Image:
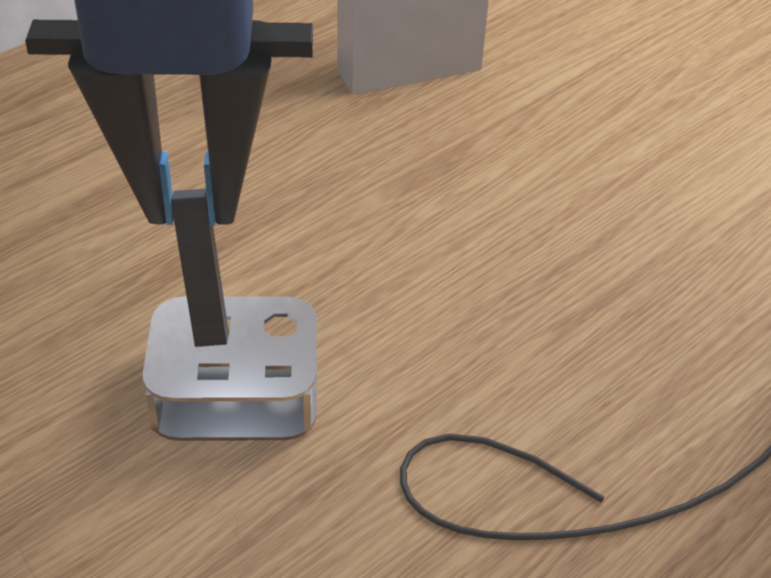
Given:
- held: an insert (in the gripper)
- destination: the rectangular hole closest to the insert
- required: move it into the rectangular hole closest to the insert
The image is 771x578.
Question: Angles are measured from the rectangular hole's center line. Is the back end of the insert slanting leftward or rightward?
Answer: It slants leftward.

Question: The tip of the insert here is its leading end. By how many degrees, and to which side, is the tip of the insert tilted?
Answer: 3° to the right

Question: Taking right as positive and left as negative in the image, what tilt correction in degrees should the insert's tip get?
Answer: -3°

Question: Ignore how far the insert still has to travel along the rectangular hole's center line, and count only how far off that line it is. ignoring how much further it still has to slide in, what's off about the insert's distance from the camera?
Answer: it's too close

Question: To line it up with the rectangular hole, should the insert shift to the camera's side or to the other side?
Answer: the other side

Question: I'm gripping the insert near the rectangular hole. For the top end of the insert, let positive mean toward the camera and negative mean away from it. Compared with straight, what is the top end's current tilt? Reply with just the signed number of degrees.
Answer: -18

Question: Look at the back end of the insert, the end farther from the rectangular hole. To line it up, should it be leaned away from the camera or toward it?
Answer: Toward it

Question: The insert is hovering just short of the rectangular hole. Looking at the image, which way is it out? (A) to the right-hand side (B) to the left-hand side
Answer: A

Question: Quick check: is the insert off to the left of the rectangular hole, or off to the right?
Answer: It's off to the right.

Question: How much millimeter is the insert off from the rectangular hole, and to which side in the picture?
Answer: 1 mm to the right
